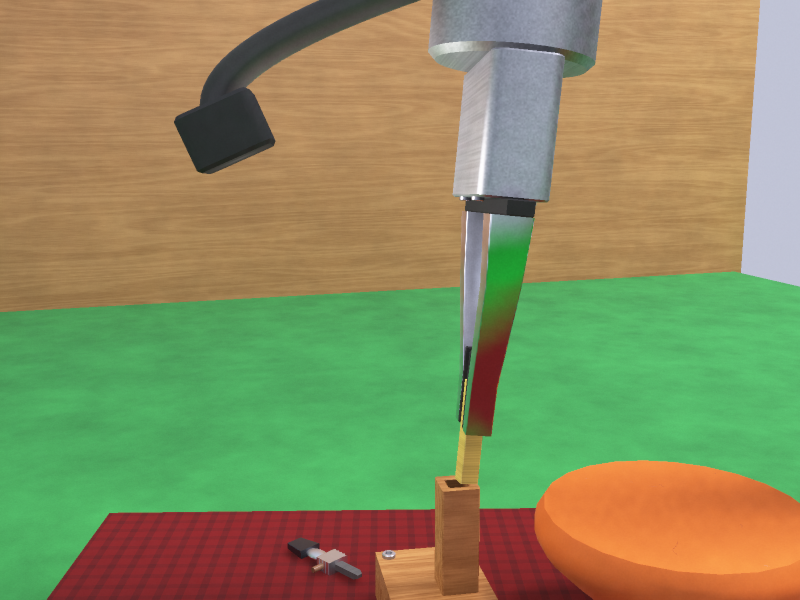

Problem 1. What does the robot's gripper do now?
Tilt the grasped part's tail end 5° left and 5° to the near side, pivoting on its leading end. Roll it 5° clockwise, as seen from its tail end. Move the grasped part 3.9 mm left and 0.6 mm to the far side. Then push it straight in.

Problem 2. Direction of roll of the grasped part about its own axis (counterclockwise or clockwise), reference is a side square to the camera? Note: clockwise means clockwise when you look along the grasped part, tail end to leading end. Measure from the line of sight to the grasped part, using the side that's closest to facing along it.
counterclockwise

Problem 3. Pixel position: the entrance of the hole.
[457, 482]

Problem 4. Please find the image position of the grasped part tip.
[466, 480]

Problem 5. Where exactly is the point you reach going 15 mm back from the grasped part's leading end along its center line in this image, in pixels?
[469, 446]

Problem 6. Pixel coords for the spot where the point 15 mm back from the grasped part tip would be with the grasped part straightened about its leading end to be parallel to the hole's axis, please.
[466, 447]

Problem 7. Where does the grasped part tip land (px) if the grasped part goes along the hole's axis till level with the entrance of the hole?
[466, 483]
